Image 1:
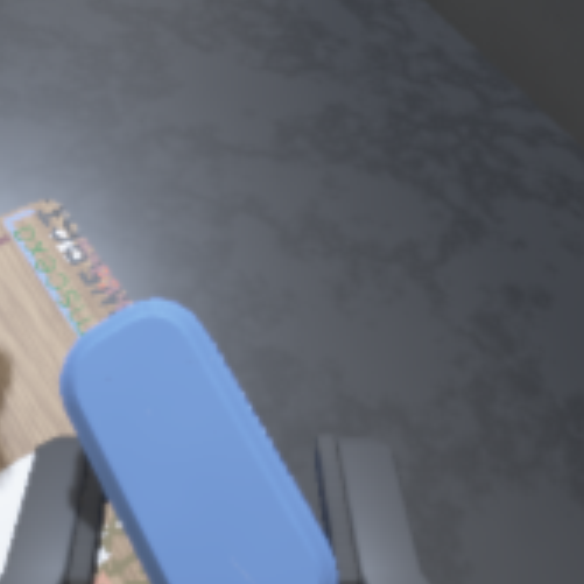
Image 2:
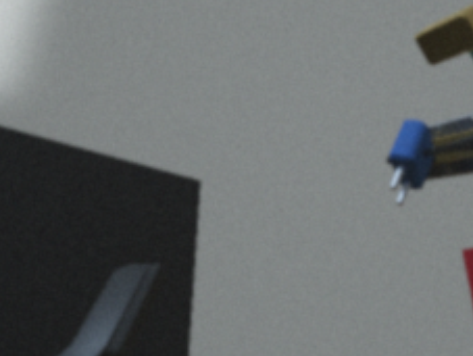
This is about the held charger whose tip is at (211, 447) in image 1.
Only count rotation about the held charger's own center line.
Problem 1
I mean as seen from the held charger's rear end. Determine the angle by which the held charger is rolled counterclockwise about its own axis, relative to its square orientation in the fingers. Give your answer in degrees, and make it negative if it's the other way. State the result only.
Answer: 31.6

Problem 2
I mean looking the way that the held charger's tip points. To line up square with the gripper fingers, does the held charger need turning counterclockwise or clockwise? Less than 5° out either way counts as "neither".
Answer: clockwise

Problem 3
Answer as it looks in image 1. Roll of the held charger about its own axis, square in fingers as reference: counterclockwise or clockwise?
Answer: counterclockwise
